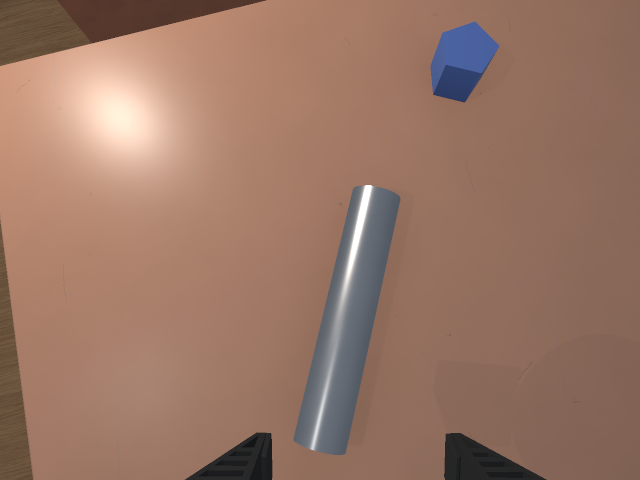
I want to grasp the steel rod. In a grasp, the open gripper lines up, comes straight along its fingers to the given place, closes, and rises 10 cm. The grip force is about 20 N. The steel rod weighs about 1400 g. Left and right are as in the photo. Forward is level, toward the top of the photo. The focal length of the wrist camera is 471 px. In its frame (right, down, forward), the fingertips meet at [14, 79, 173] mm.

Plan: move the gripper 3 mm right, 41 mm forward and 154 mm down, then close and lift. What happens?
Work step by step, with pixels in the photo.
Open fingertips: [304, 340] and [394, 339]
Their height above the table: 13 mm
Way in: clear.
The fingers overlap it by 27 mm from their tips.
Width at the pads: 40 mm
Once gripped, the pads press on it about 15° from head-on.
Weight: about 1400 g
Center of mass: [349, 313]
That's more twist than the pads can resist.
Answer: It swings in the fingers, since they grip too far from its center of mass.

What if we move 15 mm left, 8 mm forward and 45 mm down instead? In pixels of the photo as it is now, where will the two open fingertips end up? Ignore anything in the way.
[252, 411] and [388, 412]

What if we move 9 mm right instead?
[295, 454] and [467, 455]

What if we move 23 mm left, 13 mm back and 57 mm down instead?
[239, 455] and [369, 455]
